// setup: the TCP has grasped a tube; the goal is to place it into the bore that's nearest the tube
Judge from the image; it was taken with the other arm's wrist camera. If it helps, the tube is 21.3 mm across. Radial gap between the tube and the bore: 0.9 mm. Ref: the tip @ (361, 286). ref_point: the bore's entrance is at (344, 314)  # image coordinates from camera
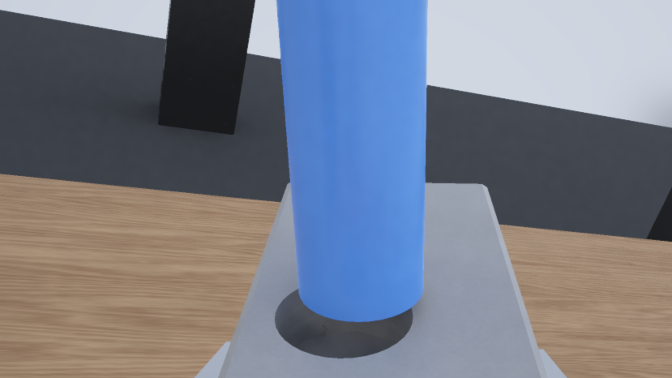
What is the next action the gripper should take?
Shift the tube 3 mm left and 4 mm towards the camera. Then guide it straight in.
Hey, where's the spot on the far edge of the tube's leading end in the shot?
(360, 257)
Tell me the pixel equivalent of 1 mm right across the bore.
6.0
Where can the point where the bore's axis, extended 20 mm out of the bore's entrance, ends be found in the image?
(342, 206)
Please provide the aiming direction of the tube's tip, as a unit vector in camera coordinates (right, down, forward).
[0.02, 0.91, 0.42]
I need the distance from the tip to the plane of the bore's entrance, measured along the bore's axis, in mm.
3 mm
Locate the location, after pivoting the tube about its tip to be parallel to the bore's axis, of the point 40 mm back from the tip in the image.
(361, 50)
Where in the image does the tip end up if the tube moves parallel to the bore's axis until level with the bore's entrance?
(361, 299)
